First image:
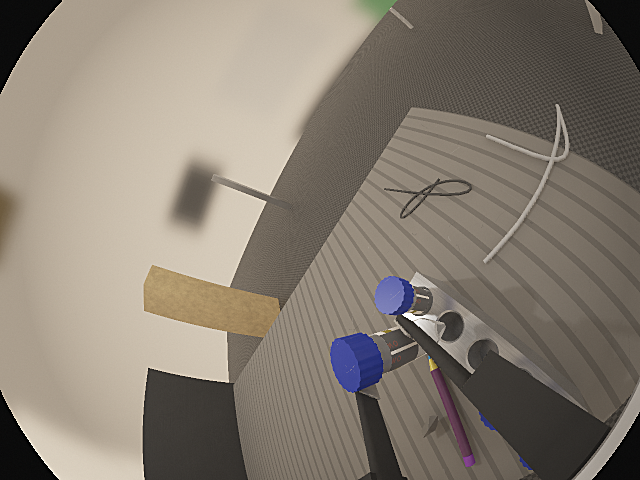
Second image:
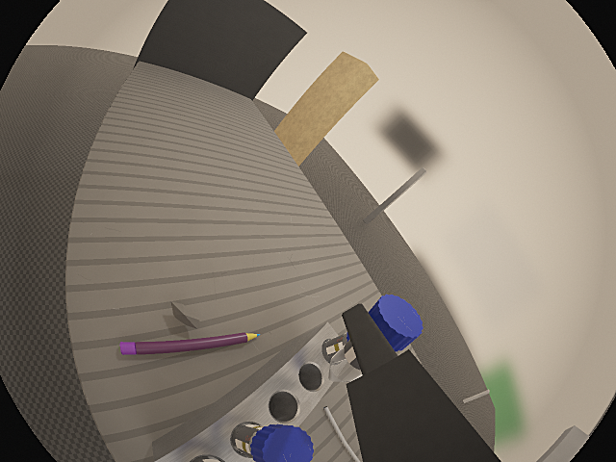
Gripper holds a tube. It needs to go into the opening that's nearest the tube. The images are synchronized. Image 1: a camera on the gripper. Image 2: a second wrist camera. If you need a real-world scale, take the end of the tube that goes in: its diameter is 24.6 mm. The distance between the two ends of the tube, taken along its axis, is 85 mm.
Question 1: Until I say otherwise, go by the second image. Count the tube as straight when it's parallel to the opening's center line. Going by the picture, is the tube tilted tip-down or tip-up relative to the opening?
tip-down
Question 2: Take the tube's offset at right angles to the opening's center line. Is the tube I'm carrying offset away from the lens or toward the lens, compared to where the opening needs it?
It's offset toward the lens.
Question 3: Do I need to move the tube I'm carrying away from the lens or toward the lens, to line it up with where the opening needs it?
I need to move it away from the lens.
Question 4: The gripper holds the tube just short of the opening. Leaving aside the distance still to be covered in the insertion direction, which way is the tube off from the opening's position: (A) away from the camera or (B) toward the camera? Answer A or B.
B
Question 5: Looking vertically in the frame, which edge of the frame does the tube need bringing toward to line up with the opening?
The top edge
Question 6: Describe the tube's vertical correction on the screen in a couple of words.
Move it up
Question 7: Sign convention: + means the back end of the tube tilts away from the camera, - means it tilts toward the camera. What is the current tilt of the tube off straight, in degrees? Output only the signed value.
-12
